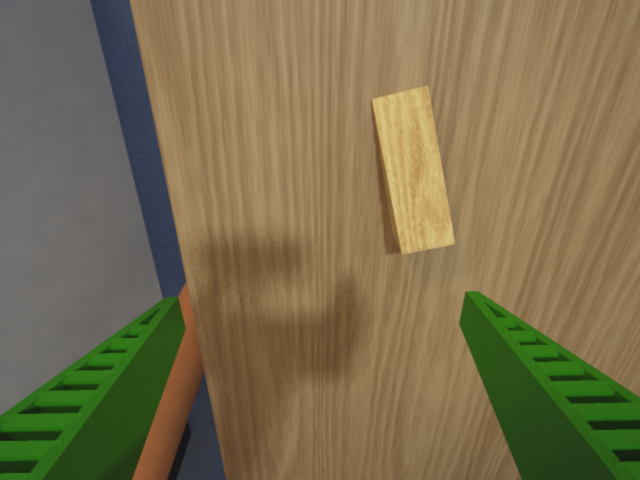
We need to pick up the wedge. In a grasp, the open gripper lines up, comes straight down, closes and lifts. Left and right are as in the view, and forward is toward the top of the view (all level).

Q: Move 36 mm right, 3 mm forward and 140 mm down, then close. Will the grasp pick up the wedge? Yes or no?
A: No
